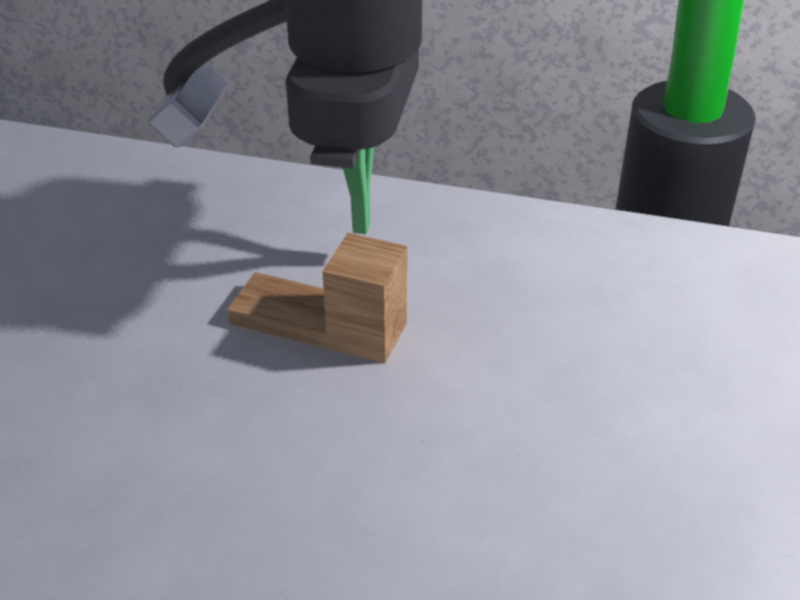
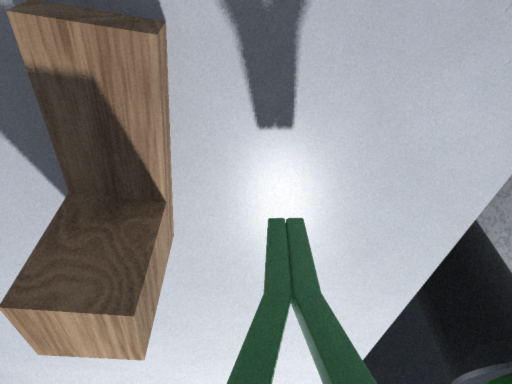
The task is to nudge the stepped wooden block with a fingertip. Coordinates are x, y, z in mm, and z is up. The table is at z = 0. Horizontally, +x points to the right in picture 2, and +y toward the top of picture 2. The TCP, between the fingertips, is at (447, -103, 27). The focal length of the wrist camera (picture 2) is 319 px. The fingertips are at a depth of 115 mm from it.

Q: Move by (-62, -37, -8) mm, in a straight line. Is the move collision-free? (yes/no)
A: no
